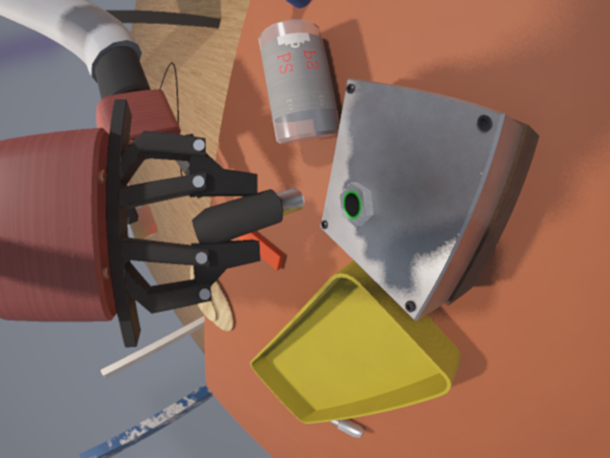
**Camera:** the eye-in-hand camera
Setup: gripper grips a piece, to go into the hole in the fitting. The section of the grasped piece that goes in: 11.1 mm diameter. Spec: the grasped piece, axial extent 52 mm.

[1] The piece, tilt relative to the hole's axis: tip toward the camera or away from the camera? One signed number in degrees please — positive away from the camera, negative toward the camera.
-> -1
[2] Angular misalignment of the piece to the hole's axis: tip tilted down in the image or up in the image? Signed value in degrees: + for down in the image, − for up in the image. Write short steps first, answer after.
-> Tip at [300, 198]
50 mm back along its center line: [200, 230]
If it were straight, that would be at [196, 209]
The difference has a component of 21.2 px down in the image
At about 2.37 px/mm, that's 21.2 / 2.37 = 8.9 mm
Its rear end leans asin(8.9 / 50) = 10° that way, so its tip points up in the image
So: -10
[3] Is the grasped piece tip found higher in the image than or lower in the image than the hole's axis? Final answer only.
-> Higher
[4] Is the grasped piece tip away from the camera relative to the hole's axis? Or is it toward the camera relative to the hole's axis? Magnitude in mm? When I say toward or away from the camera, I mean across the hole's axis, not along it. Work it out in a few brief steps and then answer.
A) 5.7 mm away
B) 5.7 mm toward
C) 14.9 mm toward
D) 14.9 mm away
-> Tip at [300, 198], hole at [351, 204]
Gap along the axis ≈ 19.6 mm
Pushed straight in, it lands at [332, 195]
Its miss has a component of 18.0 px away from the camera
Scale that way ≈ 1.21 px/mm
Offset = 18.0 / 1.21 = 14.9 mm
So: D
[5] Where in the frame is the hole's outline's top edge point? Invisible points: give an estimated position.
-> [350, 192]
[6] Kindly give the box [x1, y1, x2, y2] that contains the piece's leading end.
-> [296, 190, 304, 205]
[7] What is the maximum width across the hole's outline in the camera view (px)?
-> 24 px
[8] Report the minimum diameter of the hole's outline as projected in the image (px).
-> 15 px
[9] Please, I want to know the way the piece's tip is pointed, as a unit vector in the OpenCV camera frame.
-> [0.85, -0.31, 0.43]
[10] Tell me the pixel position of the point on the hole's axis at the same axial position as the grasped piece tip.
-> [317, 208]
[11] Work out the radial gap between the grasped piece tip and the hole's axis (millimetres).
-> 16.0 mm
